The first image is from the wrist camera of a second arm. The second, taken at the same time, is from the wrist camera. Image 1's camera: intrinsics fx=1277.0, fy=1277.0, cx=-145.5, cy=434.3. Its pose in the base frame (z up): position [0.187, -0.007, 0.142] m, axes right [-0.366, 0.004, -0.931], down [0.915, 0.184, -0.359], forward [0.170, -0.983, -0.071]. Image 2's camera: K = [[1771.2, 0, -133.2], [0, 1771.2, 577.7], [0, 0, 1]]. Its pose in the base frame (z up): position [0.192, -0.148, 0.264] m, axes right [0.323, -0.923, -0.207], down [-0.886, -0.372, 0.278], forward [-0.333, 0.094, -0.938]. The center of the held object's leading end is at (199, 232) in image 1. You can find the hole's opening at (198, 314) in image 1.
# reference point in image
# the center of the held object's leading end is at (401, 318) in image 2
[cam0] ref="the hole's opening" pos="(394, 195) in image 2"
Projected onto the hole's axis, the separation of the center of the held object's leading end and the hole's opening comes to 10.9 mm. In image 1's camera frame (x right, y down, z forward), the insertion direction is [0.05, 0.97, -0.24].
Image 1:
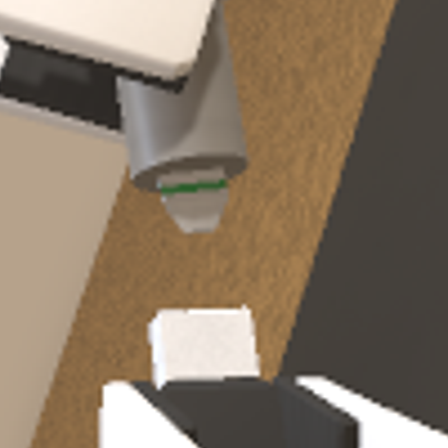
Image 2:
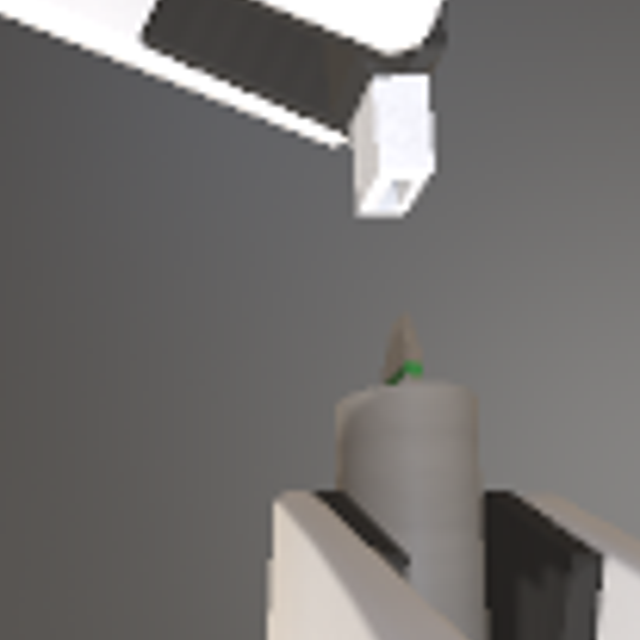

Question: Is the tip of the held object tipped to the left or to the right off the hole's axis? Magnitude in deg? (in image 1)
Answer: right, 1°
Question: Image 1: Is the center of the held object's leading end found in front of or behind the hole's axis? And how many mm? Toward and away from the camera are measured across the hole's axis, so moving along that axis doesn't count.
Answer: behind, 0.4 mm
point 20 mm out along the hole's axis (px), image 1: (180, 166)
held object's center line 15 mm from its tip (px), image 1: (181, 121)
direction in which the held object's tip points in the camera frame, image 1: [0.09, 0.98, -0.20]
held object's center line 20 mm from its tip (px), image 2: (409, 539)
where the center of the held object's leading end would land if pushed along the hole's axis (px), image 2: (391, 200)
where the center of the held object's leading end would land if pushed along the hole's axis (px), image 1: (209, 314)
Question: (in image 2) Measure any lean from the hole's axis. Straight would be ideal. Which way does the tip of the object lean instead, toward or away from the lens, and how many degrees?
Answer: Away from the lens, 3°
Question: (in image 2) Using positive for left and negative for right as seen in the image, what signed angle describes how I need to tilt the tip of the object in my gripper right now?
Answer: 2°
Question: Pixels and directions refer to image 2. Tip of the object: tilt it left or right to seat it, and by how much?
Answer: Left by 2°
